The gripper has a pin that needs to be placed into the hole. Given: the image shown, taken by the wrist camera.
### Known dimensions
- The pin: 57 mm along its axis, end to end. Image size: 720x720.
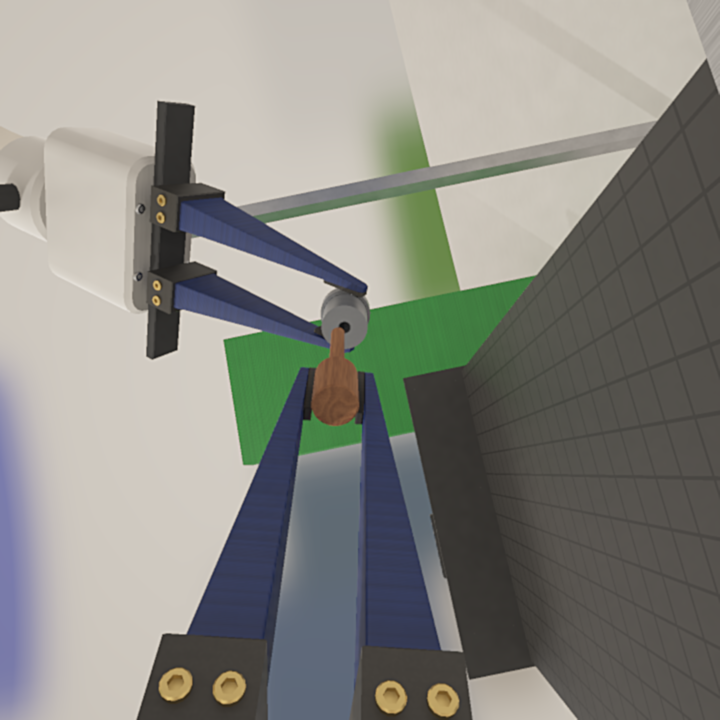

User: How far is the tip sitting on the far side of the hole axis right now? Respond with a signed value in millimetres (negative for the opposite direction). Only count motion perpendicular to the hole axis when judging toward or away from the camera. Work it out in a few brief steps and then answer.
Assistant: Tip at (337, 333), hole at (344, 327)
Gap along the axis ≈ 26.0 mm
Pushed straight in, it lands at (339, 311)
Its miss has a component of 15.7 px closer to the camera
Scale that way ≈ 2.32 px/mm
Offset = 15.7 / 2.32 = 6.8 mm
Answer: -6.8
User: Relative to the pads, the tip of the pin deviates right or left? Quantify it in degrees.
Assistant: Left, 1°
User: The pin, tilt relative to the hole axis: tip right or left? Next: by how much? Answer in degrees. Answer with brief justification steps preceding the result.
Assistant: Tip at (337, 333)
50 mm back along its center line: (335, 395)
If it were straight, that would be at (332, 394)
The difference has a component of 3.3 px right
At about 3.51 px/mm, that's 3.3 / 3.51 = 0.9 mm
Its back end leans asin(0.9 / 50) = 1° that way, so its tip points left
Answer: Left, 1°
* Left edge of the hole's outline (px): (338, 326)
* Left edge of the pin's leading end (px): (331, 333)
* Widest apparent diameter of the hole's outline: 13 px
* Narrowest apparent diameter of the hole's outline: 12 px
